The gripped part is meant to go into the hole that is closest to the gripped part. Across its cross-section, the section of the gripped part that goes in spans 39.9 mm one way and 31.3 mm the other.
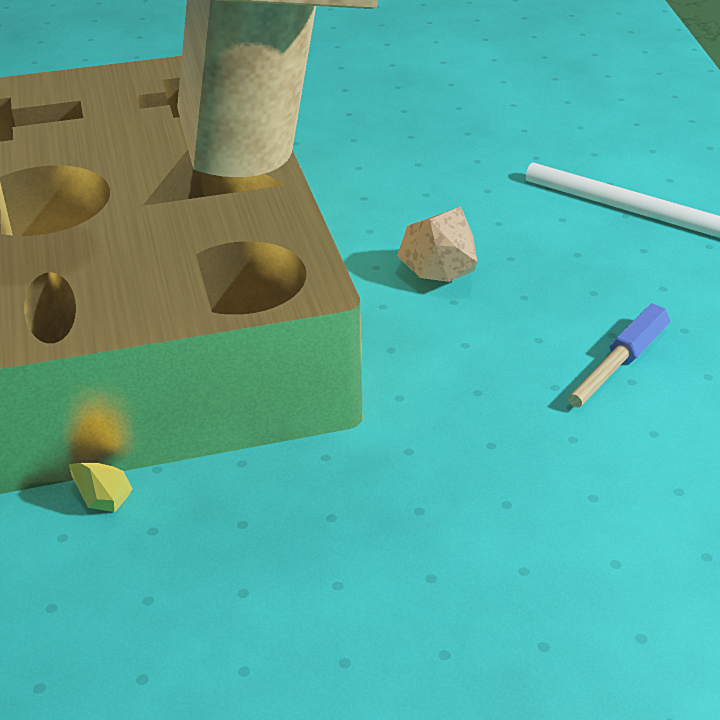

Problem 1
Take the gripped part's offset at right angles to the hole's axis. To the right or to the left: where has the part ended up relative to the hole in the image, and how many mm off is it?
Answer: To the left, 1.1 mm
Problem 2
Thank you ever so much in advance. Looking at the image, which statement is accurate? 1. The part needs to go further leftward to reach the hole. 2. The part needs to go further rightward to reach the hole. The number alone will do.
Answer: 2
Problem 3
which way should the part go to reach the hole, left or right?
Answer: right
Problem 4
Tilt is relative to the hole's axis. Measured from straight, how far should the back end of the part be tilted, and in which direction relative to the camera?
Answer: 5°, away from the camera
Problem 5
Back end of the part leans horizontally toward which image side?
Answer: Right
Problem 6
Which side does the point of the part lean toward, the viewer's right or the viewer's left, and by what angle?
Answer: The viewer's left, 11°
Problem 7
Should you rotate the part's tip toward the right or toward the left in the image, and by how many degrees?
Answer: Toward the right, 11°
